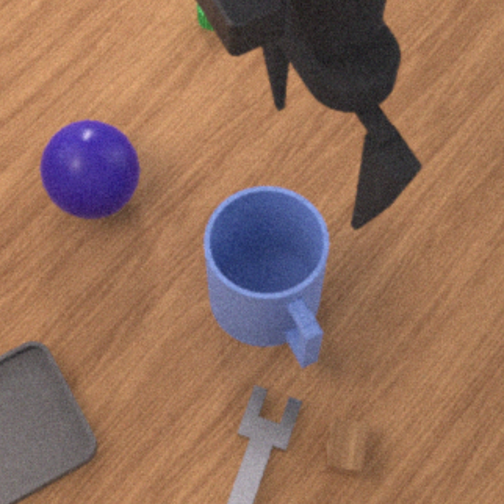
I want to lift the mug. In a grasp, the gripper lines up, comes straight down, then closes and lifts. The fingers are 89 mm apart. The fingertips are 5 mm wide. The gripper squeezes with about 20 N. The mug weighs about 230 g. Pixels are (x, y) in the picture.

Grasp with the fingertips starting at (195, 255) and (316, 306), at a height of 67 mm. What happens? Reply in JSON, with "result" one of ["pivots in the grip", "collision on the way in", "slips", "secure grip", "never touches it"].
{"result": "secure grip"}
